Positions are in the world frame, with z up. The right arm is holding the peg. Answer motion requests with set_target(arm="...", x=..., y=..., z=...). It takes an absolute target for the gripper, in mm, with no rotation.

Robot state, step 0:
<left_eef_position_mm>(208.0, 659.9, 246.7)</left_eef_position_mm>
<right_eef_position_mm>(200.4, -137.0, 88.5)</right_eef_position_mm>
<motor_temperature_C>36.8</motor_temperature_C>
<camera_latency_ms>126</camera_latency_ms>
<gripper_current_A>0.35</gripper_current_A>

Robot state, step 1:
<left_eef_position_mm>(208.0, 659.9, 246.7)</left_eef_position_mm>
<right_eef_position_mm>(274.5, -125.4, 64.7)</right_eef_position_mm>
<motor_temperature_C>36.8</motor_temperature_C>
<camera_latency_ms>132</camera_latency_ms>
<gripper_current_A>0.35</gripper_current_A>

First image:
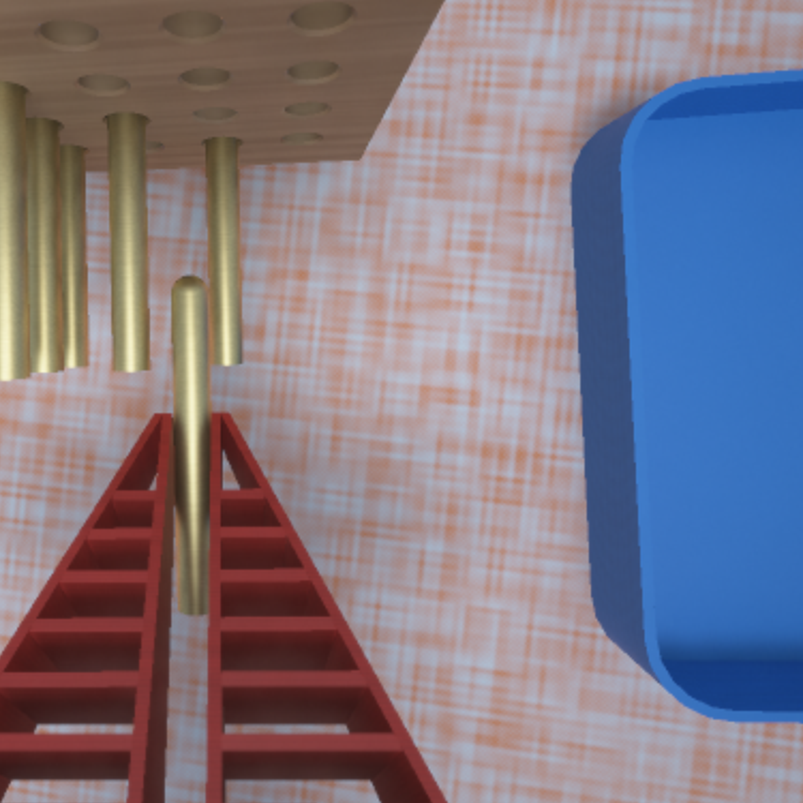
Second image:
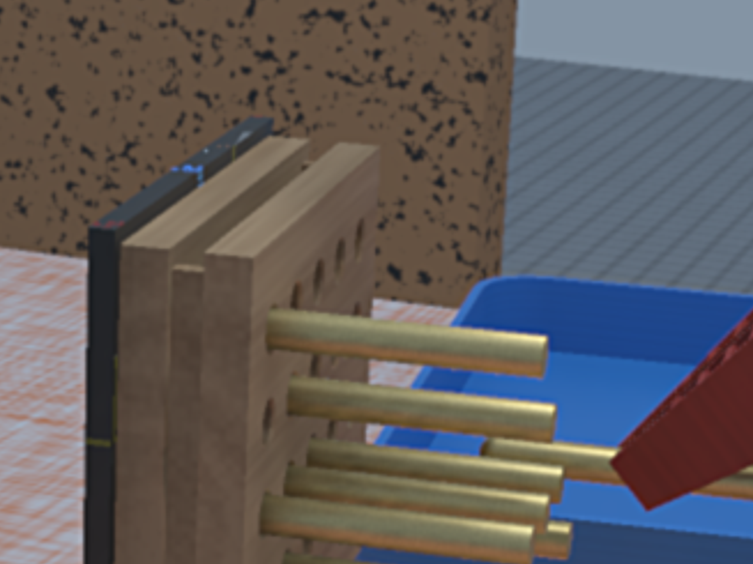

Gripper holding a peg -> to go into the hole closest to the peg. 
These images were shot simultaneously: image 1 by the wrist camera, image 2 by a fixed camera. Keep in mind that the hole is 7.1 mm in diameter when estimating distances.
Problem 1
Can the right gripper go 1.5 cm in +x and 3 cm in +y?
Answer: set_target(arm="right", x=289.5, y=-95.4, z=64.7)

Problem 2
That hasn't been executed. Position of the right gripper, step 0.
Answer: (200.4, -137.0, 88.5)
